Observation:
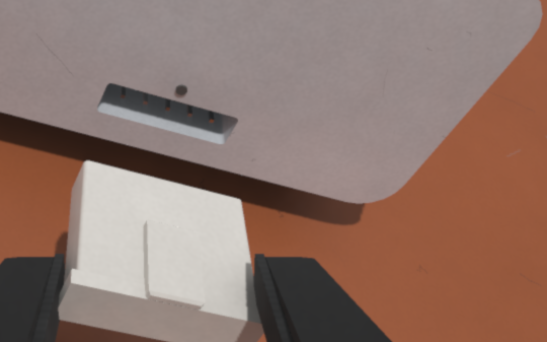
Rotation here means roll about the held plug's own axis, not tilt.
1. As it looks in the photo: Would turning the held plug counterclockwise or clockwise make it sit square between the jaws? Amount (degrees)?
Counterclockwise, 21 deg
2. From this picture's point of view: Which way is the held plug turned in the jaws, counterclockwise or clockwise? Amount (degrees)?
Clockwise, 21 deg
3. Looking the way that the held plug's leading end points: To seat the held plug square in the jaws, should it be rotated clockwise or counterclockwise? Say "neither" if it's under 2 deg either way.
Counterclockwise
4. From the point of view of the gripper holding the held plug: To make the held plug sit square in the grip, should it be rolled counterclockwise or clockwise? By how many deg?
Counterclockwise, 21 deg
